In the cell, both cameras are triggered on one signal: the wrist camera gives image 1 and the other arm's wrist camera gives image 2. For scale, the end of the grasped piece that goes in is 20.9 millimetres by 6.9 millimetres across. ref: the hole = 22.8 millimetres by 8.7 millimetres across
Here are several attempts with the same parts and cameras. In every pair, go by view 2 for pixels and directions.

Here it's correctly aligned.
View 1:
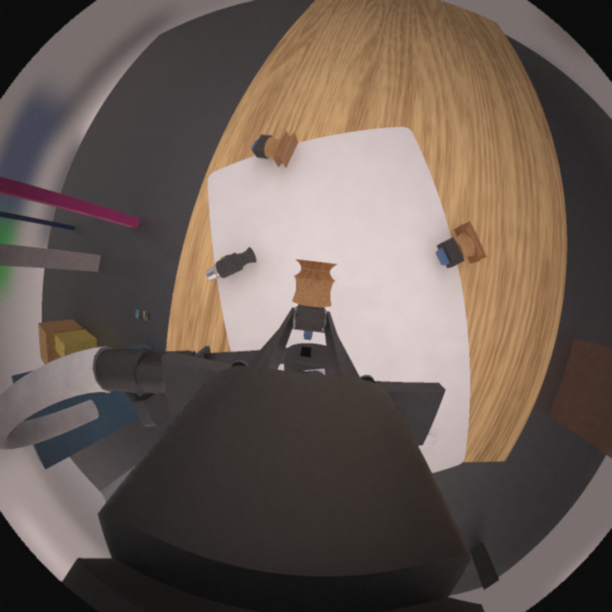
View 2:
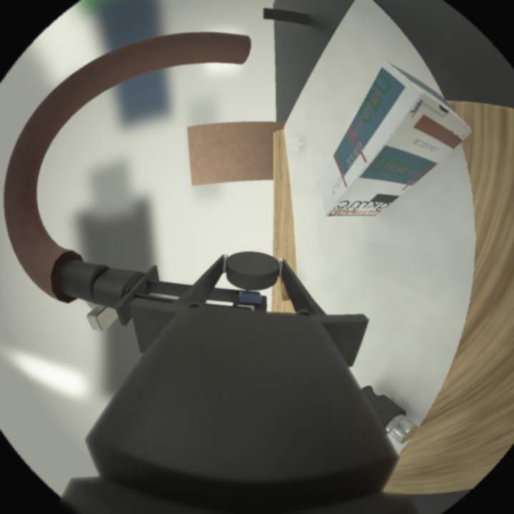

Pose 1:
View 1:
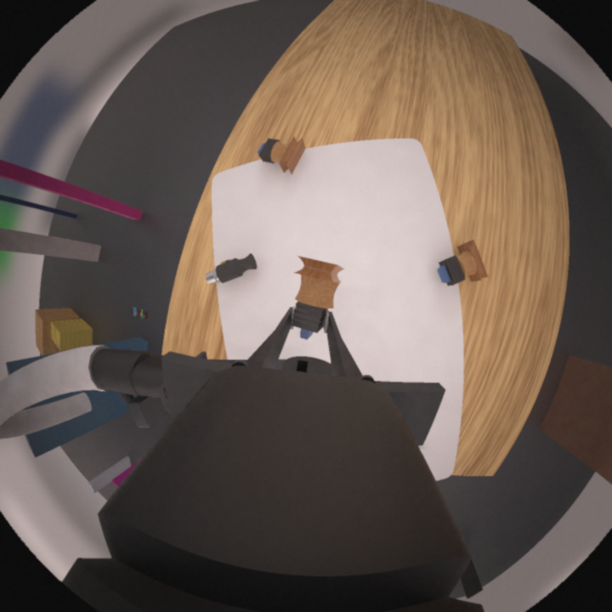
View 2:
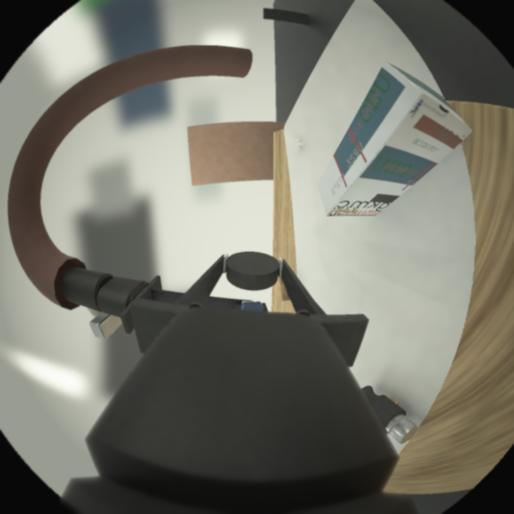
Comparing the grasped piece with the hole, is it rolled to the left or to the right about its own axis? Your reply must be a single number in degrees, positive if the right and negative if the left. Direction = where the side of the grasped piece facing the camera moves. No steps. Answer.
13

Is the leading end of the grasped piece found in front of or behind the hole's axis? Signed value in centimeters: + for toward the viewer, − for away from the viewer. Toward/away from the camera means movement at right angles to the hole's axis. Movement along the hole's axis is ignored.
0.09

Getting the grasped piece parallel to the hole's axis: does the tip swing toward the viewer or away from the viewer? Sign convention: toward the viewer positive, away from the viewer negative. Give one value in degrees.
-4

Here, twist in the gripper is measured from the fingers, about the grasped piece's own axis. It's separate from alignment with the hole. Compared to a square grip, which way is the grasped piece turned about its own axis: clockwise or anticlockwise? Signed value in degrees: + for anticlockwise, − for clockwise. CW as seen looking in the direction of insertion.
-13
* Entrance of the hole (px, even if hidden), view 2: [251, 280]
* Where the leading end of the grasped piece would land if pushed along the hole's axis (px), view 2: [254, 281]
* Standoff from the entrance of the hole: 2.55 cm

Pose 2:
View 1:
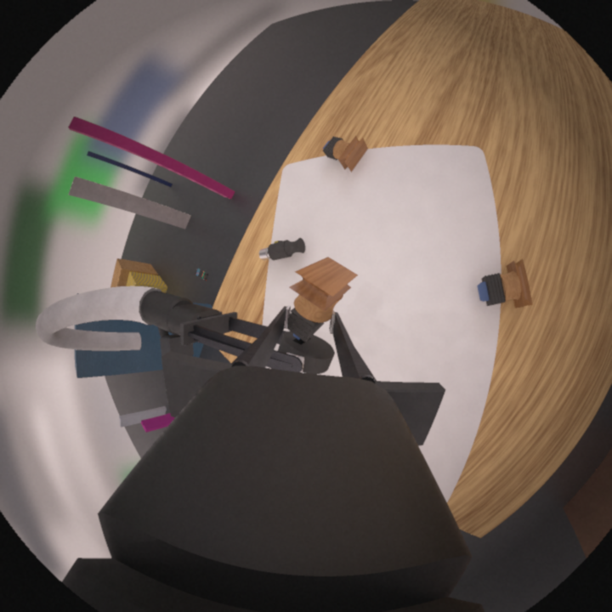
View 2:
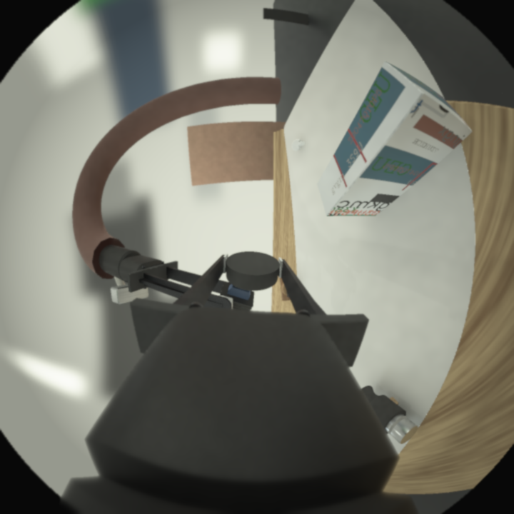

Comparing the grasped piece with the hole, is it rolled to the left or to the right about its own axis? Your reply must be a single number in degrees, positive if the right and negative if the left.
0

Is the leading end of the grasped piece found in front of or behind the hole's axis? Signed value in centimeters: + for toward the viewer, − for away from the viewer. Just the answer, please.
-0.08

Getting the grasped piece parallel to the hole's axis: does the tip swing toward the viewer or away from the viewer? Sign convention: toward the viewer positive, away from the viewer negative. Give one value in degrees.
-12

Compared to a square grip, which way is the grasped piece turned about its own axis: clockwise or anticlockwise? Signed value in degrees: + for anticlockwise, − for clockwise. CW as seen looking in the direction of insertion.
-26
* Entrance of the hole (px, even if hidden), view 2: [251, 280]
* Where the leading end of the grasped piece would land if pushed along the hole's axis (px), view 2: [241, 279]
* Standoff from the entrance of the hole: 0.89 cm

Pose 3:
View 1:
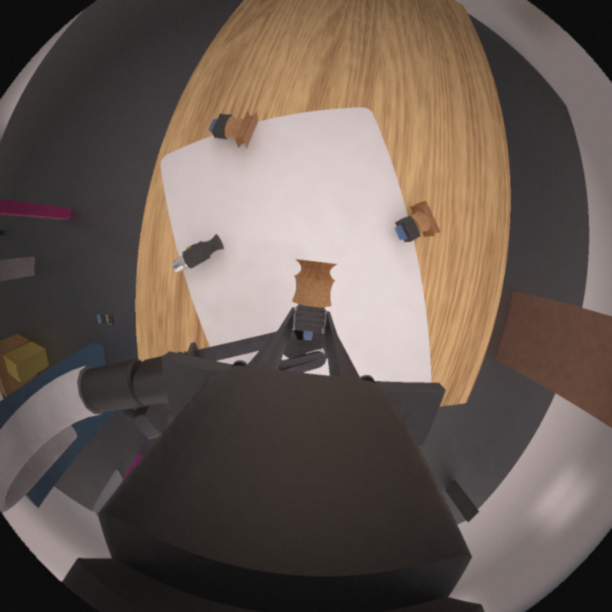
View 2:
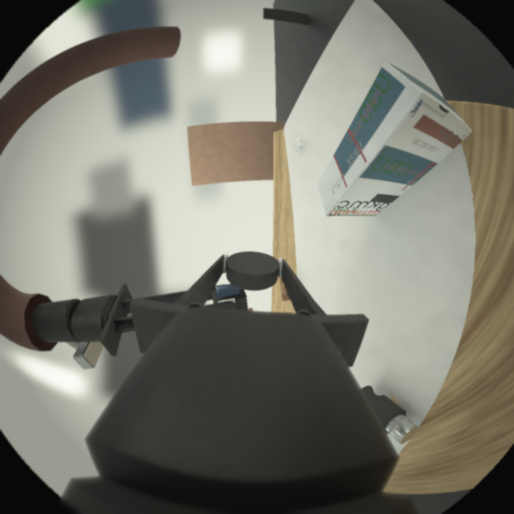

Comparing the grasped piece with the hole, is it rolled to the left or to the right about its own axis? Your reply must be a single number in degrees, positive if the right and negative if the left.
17

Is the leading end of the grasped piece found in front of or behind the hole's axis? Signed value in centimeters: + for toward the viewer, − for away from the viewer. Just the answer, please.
-0.29

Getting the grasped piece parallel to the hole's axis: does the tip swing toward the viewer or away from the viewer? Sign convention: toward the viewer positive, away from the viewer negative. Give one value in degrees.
-4

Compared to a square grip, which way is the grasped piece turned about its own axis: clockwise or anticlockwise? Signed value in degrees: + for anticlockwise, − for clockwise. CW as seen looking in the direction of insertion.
0
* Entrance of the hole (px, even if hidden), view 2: [251, 280]
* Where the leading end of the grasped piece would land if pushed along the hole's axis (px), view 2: [227, 278]
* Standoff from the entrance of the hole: 0.83 cm
